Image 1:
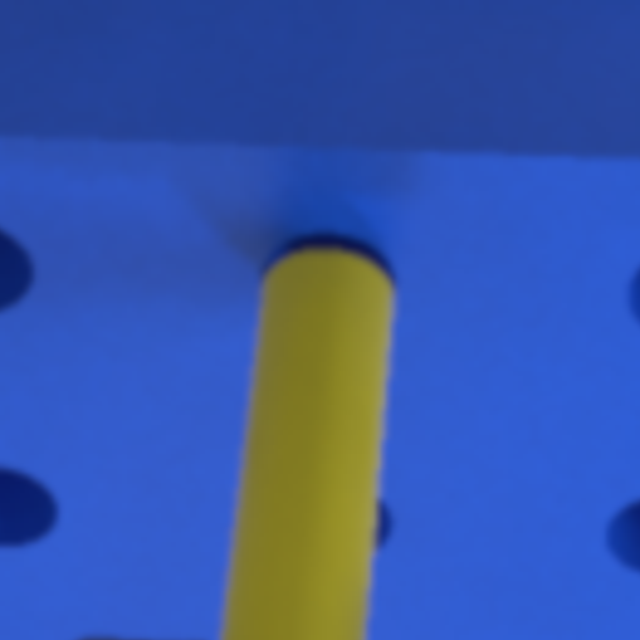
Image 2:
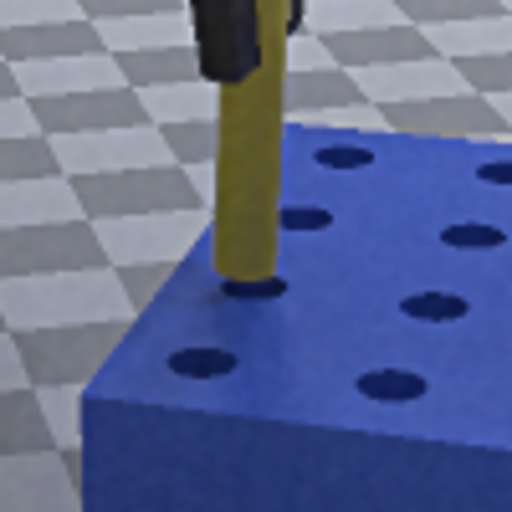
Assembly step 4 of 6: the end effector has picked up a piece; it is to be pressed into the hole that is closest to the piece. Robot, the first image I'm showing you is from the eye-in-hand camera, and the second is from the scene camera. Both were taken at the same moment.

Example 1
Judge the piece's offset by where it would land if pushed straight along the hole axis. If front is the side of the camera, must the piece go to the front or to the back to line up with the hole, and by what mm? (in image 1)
To the back, 1.2 mm.
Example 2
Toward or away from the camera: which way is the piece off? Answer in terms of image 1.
Toward the camera
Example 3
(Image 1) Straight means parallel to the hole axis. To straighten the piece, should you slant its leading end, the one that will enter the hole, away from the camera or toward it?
away
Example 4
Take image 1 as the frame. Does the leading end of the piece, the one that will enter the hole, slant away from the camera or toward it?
toward
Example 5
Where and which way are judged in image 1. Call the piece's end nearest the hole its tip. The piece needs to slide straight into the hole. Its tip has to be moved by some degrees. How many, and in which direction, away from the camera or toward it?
4 degrees, away from the camera.
